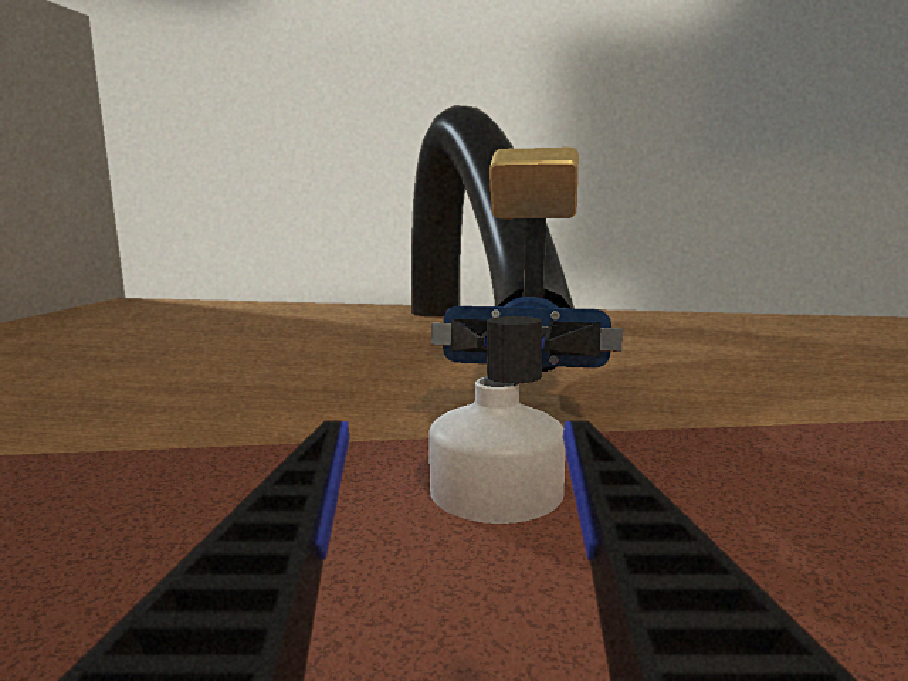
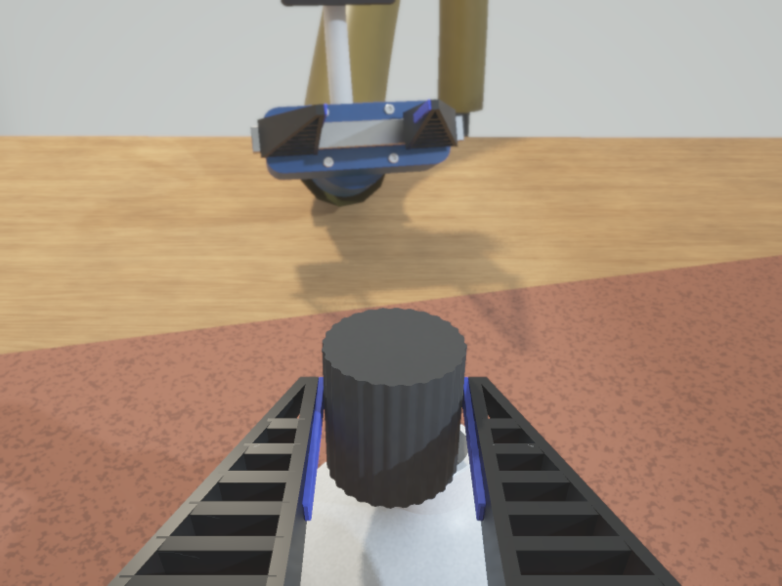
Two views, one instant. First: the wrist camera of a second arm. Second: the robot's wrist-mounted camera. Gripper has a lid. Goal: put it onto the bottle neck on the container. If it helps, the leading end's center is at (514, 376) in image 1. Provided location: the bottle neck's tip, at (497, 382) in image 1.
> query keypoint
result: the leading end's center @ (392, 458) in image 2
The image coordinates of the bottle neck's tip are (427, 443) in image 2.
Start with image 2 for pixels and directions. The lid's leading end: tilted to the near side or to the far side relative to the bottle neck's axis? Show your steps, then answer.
Leading end at (392, 458)
20 mm back along its center line: (393, 377)
If it were straight, that would be at (392, 375)
The difference has a component of 2.0 px to the near side
At about 2.97 px/mm, that's 2.0 / 2.97 = 0.7 mm
Its rear end leans asin(0.7 / 20) = 2° that way, so its leading end points to the far side
Final answer: Far side
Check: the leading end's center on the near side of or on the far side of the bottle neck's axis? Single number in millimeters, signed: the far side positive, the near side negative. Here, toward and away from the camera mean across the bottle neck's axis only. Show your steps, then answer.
Image 2: leading end at (392, 458), bottle neck at (427, 443)
Image 1: leading end at (514, 376), bottle neck at (497, 382)
Let g be the gap along the axis, d the offset away from image 2's camera, and s the offset to the right in image 2
s ≈ -7.3 mm
In image 2 it looks -3.2 mm out along the axis: 0.77 g + 0.63 d + 0.02 s = -3.2
In image 1 it looks 2.6 mm out along the axis: 0.96 g - 0.28 d + 0.05 s = 2.6
Solving: g = 1.2 mm, d = -6.4 mm
Final answer: -6.4
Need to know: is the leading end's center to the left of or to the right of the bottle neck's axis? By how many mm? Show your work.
Leading end at (392, 458), bottle neck at (427, 443)
Gap along the axis ≈ 1.2 mm
Pushed straight on, it lands at (392, 463)
Its miss has a component of 35.6 px left
Scale that way ≈ 4.84 px/mm
Offset = 35.6 / 4.84 = 7.4 mm
Final answer: 7.4 mm left
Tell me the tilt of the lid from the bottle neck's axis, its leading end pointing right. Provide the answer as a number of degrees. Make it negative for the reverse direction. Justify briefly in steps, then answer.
Leading end at (392, 458)
20 mm back along its center line: (393, 377)
If it were straight, that would be at (392, 375)
The difference has a component of 1.7 px right
At about 5.33 px/mm, that's 1.7 / 5.33 = 0.3 mm
Its rear end leans asin(0.3 / 20) = 1° that way, so its leading end points left
Final answer: -1
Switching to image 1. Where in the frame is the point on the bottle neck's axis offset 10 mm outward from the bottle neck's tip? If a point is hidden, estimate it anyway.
(497, 361)
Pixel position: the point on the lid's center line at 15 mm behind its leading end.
(514, 346)
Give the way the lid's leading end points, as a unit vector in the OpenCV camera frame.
[0.02, 0.98, 0.18]
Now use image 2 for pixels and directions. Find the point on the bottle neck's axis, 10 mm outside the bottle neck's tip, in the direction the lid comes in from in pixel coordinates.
(429, 404)
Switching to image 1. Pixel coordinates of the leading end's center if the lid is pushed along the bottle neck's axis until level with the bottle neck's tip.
(514, 379)
